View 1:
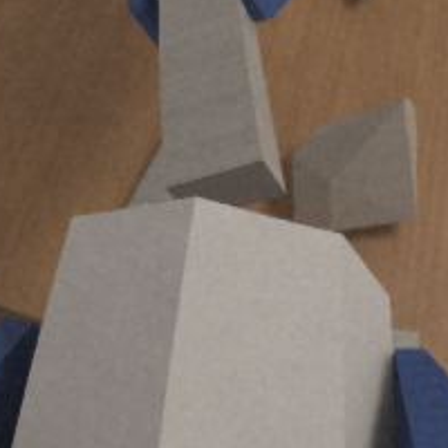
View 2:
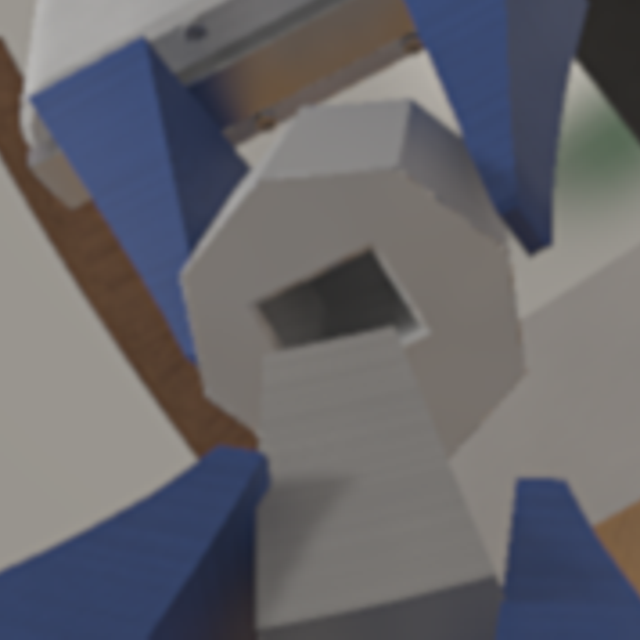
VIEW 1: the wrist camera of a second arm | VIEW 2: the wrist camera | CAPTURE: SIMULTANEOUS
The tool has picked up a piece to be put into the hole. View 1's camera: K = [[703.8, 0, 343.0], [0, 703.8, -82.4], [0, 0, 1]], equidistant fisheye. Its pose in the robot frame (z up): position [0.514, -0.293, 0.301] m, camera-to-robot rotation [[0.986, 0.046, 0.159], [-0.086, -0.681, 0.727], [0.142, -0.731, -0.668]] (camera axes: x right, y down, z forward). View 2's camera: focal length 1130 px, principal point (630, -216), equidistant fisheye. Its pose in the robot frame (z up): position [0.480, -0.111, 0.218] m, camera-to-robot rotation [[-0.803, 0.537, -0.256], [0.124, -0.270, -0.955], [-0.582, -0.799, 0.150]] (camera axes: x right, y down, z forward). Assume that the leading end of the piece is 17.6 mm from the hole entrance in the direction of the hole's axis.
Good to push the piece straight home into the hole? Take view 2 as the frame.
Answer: No. Tilt the piece's rear end 6.4 deg to the left and 10.3 deg away from the viewer, pivoting on its tip. Turn it 17.2 deg anticlockwise, as seen from its rear end. Shift the piece 2.1 mm to the left. Then slide it straight in.

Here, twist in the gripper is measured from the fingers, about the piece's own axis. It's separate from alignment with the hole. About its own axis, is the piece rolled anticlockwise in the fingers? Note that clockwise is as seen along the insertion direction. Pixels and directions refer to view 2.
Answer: yes
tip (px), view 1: (226, 191)
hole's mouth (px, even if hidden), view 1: (222, 284)
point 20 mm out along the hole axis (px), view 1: (236, 173)
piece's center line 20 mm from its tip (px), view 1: (215, 97)
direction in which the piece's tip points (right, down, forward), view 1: [0.21, 0.56, -0.80]
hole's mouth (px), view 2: (338, 319)
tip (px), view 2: (340, 382)
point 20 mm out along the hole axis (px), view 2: (321, 385)
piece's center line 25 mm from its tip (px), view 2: (355, 459)
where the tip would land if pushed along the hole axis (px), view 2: (353, 325)
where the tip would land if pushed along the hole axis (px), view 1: (214, 289)
